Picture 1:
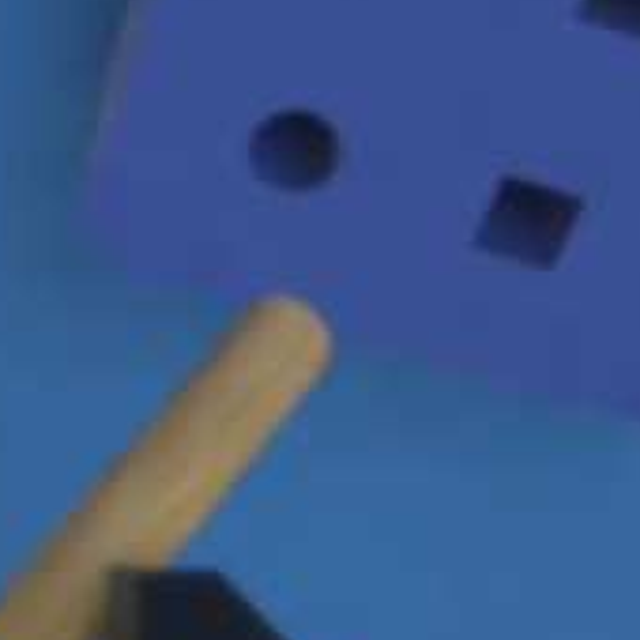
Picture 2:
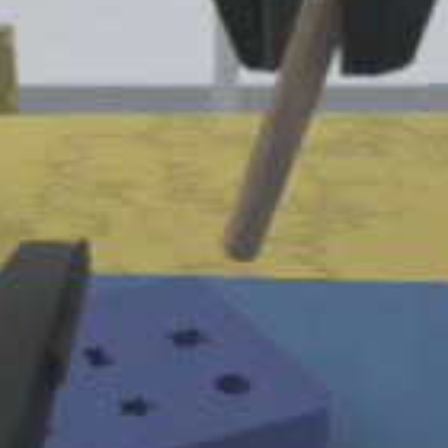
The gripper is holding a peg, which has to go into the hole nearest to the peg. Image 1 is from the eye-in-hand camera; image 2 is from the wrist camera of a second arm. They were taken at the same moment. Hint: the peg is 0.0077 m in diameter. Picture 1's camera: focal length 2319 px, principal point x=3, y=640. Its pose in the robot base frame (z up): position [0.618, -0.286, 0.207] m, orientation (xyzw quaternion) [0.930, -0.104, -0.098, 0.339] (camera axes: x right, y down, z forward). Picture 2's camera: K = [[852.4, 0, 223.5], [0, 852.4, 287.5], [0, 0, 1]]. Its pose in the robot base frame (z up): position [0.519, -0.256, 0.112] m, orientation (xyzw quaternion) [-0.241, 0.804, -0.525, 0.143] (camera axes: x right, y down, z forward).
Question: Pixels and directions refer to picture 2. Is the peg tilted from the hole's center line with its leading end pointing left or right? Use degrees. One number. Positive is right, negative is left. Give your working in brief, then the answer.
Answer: Leading end at x=239, y=248
30 mm back along its center line: x=288, y=113
If it were straight, that would be at x=244, y=89
The difference has a component of 43.8 px right
At about 5.85 px/mm, that's 43.8 / 5.85 = 7.5 mm
Its back end leans asin(7.5 / 30) = 14° that way, so its leading end points left
Answer: -14
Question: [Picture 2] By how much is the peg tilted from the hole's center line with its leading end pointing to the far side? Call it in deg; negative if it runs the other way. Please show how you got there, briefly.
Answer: If it were straight, the peg would be seen about 69° from end-on
It's seen about 53° from end-on
Its back end leans 69 - 53 = 16° to the near side, so its leading end points to the far side
Answer: +16
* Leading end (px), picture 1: x=283, y=339
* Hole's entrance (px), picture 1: x=293, y=153
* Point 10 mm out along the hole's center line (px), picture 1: x=291, y=211
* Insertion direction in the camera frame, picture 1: [0.11, -0.65, 0.75]
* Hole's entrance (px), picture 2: x=233, y=383
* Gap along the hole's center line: 29.5 mm
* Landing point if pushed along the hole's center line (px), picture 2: x=234, y=383
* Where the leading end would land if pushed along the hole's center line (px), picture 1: x=290, y=153
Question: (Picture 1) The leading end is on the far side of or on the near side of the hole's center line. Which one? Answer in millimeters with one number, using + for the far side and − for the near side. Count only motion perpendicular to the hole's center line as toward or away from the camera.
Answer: 0.0
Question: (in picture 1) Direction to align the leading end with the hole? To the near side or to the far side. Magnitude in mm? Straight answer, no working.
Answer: 0.0 mm
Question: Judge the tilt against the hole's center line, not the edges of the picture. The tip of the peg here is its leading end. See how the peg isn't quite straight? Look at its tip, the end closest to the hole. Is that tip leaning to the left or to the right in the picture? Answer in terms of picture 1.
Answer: Right
